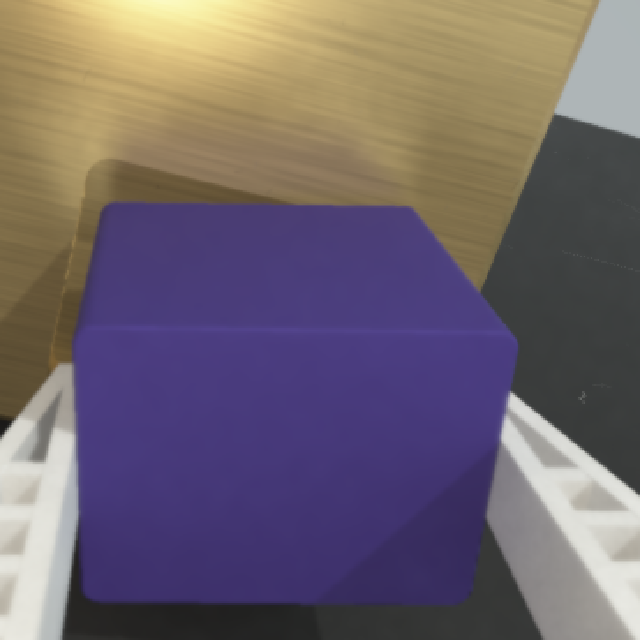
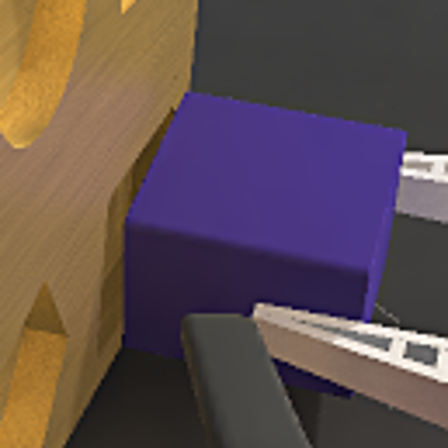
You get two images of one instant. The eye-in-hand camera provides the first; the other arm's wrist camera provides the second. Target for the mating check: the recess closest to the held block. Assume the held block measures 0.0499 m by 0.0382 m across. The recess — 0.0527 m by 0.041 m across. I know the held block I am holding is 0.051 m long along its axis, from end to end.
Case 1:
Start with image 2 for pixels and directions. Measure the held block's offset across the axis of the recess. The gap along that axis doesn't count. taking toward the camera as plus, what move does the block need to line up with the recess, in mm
+4 mm
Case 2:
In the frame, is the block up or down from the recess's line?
It's up from the line in the frame.
